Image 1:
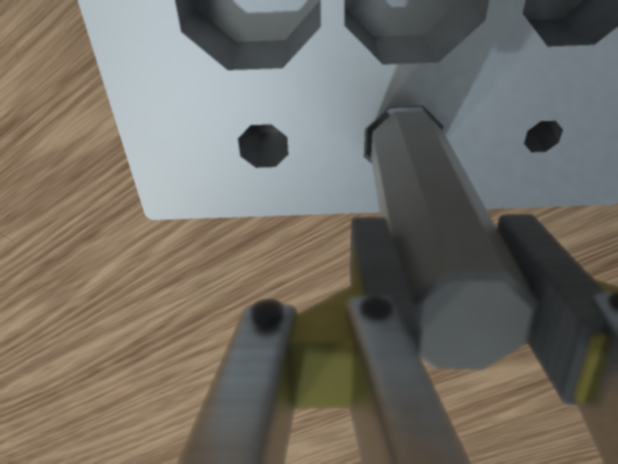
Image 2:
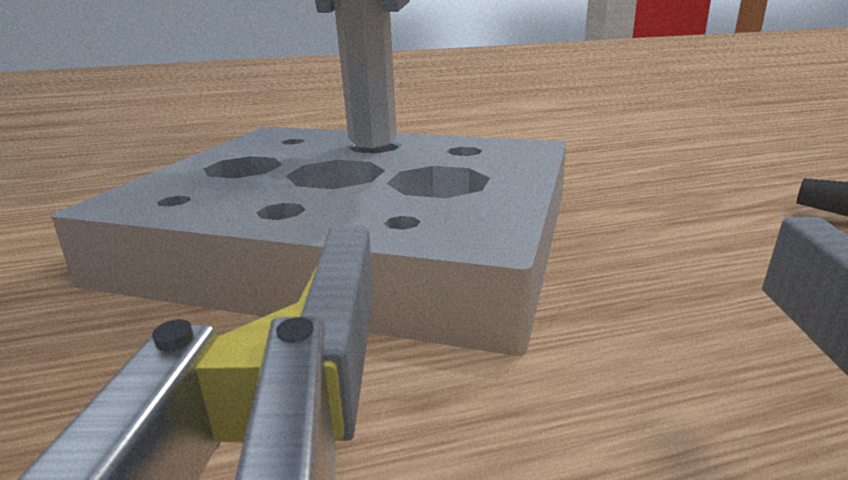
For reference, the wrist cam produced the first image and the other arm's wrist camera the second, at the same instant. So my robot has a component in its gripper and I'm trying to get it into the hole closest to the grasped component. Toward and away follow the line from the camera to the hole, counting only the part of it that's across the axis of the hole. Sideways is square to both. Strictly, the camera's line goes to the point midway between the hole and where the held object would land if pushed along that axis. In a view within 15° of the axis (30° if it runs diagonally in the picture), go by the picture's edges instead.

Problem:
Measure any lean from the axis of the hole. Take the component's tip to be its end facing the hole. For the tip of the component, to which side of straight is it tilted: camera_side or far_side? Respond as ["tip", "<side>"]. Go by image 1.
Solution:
["tip", "far_side"]

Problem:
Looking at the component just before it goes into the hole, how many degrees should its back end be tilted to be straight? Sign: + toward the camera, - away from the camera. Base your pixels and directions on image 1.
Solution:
-10°

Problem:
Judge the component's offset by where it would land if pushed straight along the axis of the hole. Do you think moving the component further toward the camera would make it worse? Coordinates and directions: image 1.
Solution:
Yes

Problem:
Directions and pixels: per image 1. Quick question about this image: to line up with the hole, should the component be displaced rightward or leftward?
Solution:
It should be displaced leftward.

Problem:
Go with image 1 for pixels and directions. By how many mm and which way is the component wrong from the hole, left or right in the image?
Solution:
0.8 mm right

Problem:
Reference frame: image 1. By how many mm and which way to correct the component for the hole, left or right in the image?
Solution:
0.8 mm left
